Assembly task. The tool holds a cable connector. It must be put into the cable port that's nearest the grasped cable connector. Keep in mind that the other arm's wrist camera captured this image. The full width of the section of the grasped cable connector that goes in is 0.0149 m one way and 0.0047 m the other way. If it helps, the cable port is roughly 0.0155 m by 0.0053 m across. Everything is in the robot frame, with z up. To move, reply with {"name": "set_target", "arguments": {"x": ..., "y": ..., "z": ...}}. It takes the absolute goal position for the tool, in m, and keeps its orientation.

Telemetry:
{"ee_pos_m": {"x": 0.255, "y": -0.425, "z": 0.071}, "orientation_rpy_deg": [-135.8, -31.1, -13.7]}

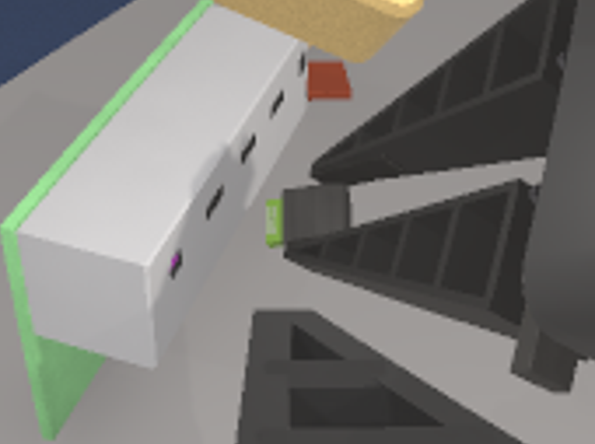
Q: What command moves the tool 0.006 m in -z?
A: {"name": "set_target", "arguments": {"x": 0.255, "y": -0.425, "z": 0.065}}
